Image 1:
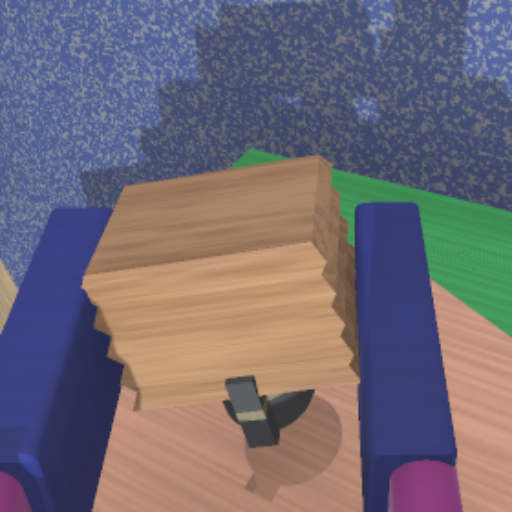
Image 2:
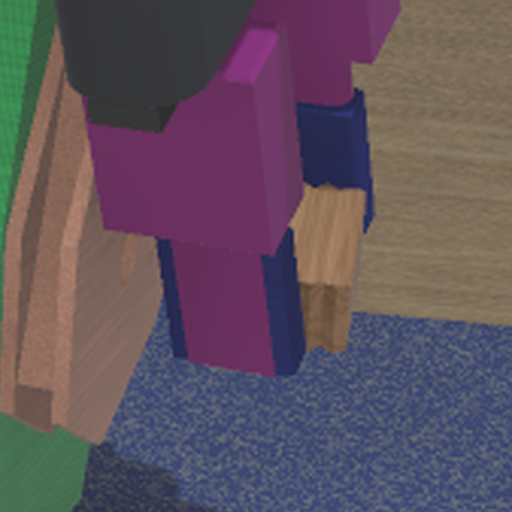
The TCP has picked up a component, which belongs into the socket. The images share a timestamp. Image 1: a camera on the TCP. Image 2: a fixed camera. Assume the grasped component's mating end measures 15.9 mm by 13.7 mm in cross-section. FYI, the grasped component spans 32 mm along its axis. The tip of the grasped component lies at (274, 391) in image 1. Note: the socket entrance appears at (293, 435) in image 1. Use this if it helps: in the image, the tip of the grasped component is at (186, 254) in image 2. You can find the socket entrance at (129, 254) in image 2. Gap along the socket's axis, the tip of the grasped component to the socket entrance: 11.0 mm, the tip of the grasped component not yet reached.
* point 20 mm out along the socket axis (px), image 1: (275, 332)
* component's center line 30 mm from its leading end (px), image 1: (214, 226)
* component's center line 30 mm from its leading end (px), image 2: (343, 268)
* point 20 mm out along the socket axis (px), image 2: (229, 274)
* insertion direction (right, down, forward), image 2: [-0.92, -0.22, 0.32]
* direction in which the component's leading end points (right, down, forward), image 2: [-0.96, -0.11, 0.27]
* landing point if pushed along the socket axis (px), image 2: (131, 243)
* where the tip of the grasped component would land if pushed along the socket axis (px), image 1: (283, 447)

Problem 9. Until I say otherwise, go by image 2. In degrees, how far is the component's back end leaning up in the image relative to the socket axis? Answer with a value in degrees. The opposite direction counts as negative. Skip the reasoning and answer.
6

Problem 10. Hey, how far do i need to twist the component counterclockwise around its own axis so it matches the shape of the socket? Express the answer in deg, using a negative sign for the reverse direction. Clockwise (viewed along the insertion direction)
-26

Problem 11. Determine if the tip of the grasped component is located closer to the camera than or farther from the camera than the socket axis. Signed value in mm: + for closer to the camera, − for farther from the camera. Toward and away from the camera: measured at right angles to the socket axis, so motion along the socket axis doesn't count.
0.3

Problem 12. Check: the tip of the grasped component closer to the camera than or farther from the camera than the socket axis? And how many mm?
closer, 0.3 mm

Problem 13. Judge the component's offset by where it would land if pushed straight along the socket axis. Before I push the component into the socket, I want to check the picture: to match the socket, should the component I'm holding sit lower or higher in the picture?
lower

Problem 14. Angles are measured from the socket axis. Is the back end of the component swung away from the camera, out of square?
Yes

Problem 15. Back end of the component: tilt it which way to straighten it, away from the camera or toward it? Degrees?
Toward the camera, 4°

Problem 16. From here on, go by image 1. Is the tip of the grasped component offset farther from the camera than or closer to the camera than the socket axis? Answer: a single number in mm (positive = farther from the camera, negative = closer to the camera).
-1.4

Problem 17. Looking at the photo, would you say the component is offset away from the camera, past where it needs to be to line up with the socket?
No

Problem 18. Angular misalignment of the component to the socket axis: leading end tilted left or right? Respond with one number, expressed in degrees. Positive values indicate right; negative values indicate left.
7
